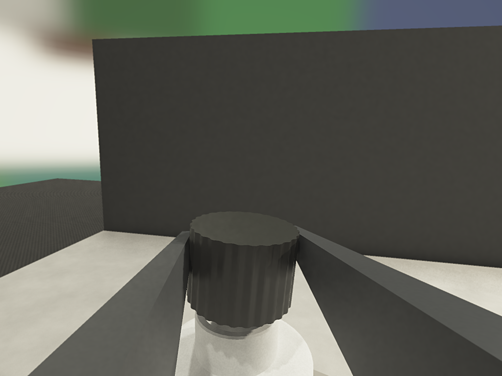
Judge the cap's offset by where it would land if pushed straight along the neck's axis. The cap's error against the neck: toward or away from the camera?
Toward
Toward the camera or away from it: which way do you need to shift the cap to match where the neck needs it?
Away
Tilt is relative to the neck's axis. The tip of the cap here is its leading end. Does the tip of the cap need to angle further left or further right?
Further right
